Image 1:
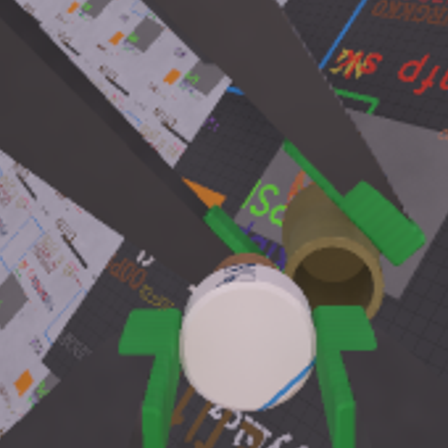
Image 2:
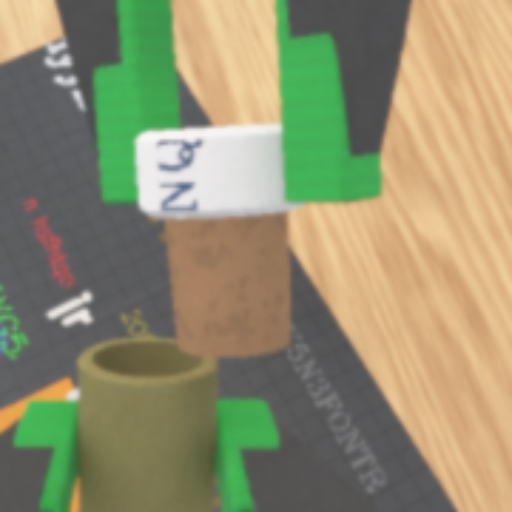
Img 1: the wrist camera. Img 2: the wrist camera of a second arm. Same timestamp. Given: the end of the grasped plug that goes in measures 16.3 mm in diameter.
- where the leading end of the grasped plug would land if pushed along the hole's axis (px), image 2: [232, 388]
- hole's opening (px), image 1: [332, 286]
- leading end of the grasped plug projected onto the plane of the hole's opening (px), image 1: [250, 279]
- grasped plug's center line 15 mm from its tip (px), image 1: [247, 317]
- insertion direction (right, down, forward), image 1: [0.09, -0.14, 0.99]
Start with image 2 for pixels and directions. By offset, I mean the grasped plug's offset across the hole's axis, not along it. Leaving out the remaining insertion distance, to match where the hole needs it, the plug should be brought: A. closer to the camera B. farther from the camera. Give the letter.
B
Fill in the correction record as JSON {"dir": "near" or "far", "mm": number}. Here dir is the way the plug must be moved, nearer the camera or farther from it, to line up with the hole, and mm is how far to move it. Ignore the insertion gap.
{"dir": "far", "mm": 12}
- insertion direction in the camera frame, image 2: [-0.01, 0.98, 0.18]
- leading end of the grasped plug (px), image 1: [247, 289]
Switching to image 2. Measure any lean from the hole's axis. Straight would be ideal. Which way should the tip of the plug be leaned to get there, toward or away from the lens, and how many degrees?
Away from the lens, 4°
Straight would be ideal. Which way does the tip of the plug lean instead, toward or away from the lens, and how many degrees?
Toward the lens, 4°
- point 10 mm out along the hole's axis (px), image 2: [148, 293]
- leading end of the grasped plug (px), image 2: [234, 342]
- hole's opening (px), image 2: [148, 357]
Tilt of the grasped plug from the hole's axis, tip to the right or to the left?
right
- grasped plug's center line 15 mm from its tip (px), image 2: [227, 233]
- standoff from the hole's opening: 6 mm
